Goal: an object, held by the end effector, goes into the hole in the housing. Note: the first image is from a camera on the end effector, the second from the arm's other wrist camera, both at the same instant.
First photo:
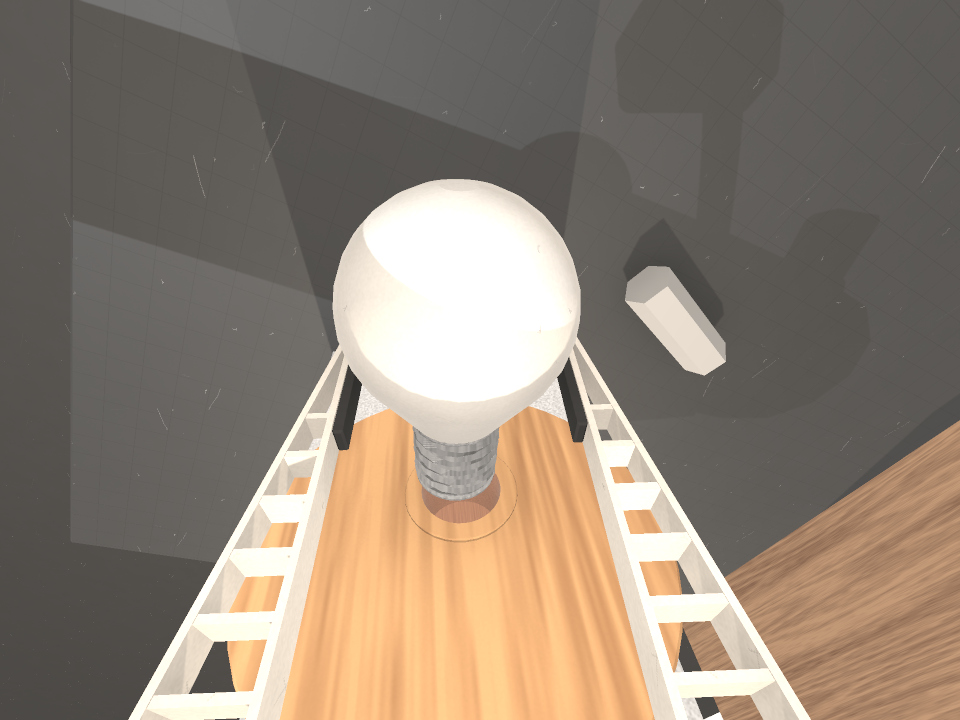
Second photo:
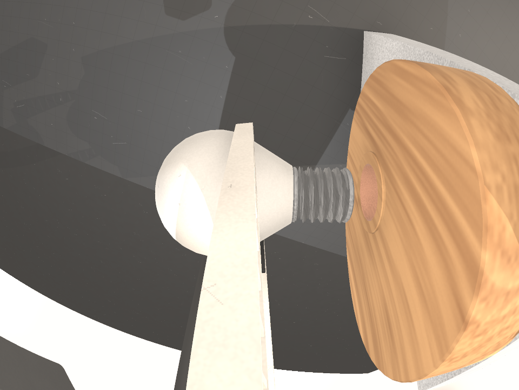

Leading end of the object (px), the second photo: [347, 195]
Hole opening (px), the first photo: [461, 488]
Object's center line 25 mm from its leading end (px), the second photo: [293, 194]
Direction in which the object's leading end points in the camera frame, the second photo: [1.00, 0.02, -0.07]
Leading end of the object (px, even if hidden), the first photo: [455, 469]
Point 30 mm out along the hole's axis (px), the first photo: [457, 425]
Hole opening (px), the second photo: [368, 192]
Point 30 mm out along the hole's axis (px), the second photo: [304, 193]
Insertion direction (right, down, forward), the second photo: [1.00, -0.02, -0.10]
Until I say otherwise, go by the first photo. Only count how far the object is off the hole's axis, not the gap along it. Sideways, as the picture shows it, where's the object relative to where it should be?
Too far left
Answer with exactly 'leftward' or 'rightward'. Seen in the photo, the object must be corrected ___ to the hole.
rightward
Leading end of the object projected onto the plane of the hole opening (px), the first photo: [456, 488]
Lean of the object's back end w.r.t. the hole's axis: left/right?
Right
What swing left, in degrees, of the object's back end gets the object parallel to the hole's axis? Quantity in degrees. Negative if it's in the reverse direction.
3
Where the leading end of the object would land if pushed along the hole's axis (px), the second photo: [367, 194]
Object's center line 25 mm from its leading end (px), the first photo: [456, 412]
